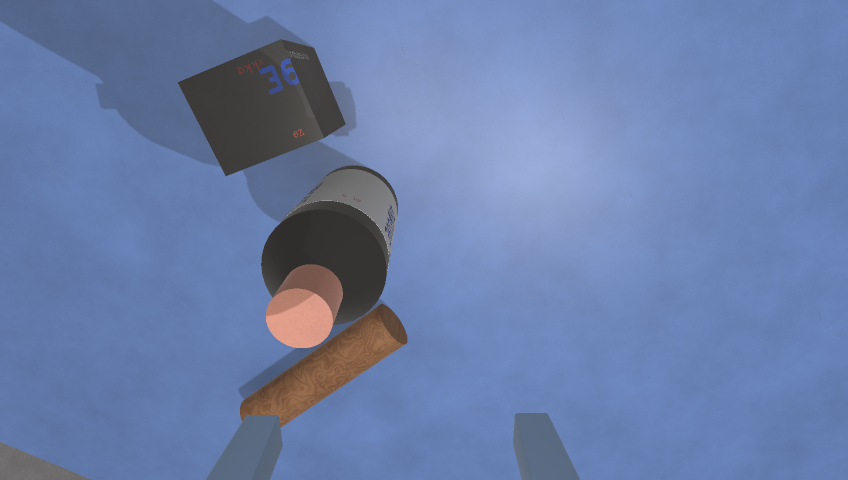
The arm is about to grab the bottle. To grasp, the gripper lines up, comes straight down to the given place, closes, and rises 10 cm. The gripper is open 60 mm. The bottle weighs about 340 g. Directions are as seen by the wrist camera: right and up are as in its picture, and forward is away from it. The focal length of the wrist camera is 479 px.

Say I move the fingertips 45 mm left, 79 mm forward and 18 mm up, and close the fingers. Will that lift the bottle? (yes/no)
yes

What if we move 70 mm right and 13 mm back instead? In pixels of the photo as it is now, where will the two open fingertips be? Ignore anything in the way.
(569, 453) and (829, 451)
